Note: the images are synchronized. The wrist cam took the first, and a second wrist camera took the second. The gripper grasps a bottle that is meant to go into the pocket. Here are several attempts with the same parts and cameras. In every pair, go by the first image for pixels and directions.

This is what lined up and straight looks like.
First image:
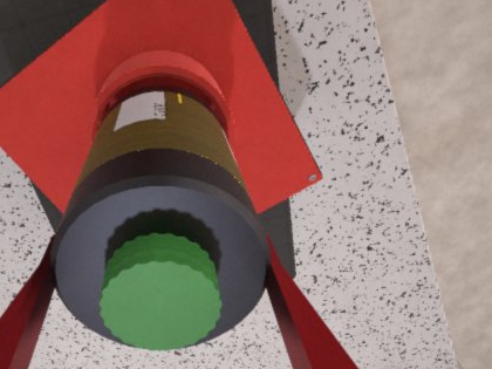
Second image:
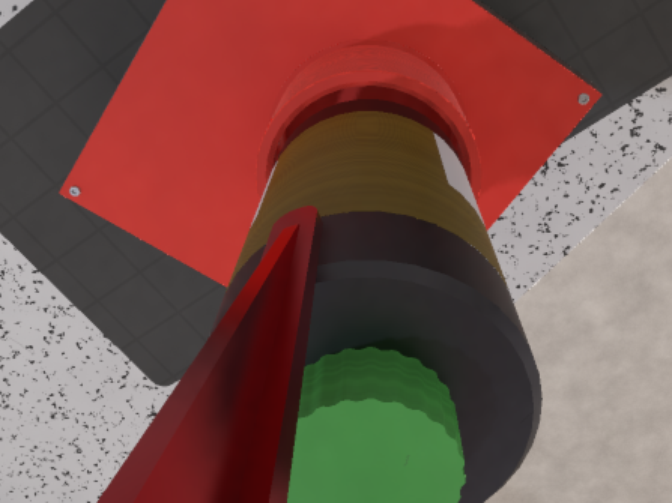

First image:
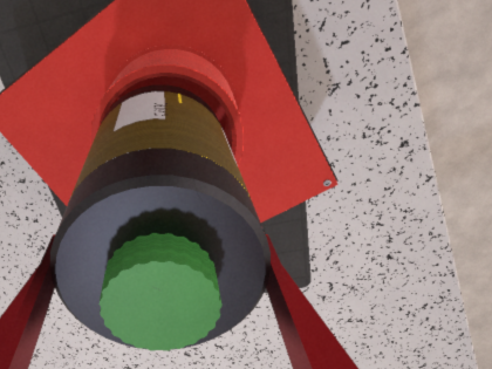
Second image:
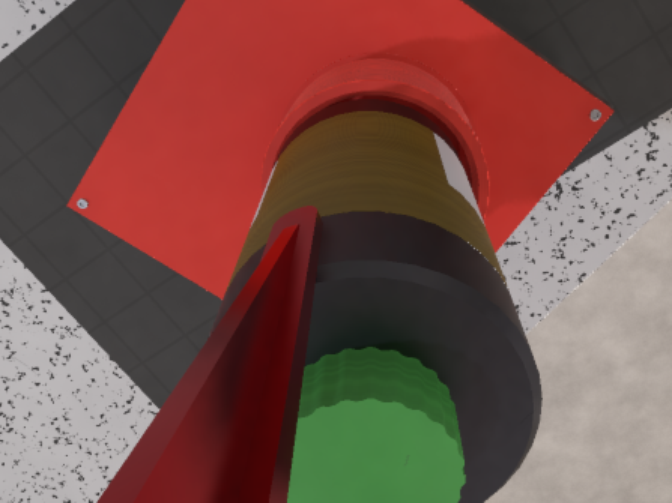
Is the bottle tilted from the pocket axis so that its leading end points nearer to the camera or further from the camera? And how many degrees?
Further, 1°
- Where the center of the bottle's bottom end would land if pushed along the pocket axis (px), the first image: (160, 147)
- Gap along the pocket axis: 2.6 mm

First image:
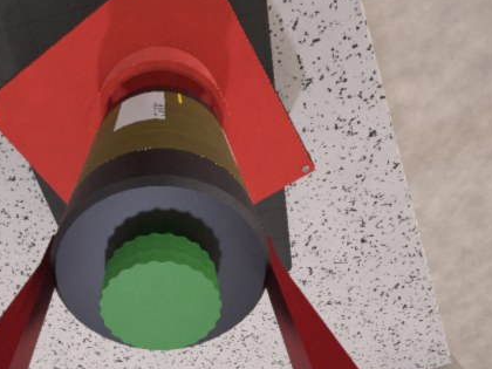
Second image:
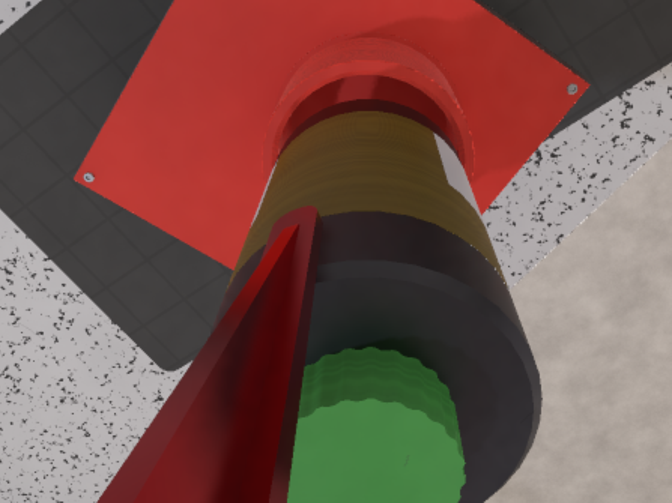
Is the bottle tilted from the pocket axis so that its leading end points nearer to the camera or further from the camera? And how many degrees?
0°
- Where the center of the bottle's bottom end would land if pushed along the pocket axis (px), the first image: (160, 134)
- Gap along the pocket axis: 20.6 mm
